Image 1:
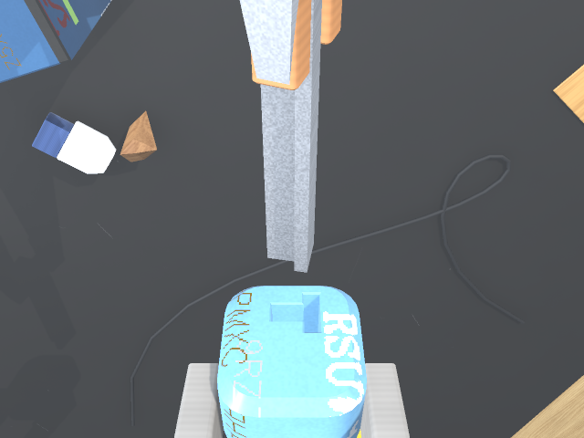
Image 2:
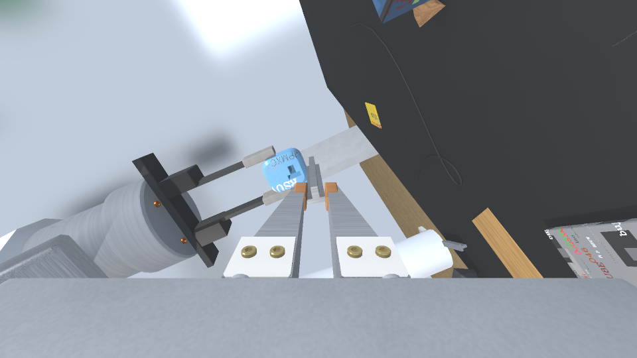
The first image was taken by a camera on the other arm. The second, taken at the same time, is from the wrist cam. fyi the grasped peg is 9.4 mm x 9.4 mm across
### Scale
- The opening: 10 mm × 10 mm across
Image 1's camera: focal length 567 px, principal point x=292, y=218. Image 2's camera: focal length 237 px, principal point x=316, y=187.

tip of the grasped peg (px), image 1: x=289, y=254
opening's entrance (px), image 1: x=296, y=311
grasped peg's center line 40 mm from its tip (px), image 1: x=289, y=94
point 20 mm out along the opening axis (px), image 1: x=296, y=239
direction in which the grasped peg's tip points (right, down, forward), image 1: [0.00, 0.76, 0.65]
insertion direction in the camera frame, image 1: [0.00, 0.76, 0.65]
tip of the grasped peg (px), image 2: x=312, y=162
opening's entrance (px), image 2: x=292, y=171
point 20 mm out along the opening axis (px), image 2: x=291, y=180
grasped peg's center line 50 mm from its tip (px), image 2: x=314, y=187
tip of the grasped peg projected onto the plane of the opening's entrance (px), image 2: x=312, y=162
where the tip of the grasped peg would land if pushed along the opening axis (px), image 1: x=289, y=255

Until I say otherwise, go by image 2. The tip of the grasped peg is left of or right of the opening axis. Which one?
right

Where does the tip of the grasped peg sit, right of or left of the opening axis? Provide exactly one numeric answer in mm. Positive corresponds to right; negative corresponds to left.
+14.4

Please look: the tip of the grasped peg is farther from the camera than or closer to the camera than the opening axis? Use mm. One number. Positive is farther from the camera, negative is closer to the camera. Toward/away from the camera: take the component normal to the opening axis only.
-7.9

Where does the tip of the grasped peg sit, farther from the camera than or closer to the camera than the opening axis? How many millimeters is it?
closer, 7.9 mm

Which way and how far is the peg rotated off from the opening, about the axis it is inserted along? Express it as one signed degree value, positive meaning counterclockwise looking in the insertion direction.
-10.7°

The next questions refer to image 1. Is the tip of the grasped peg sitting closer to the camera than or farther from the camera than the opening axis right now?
farther

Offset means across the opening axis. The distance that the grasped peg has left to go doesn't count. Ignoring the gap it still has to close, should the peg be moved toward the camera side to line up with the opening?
Yes
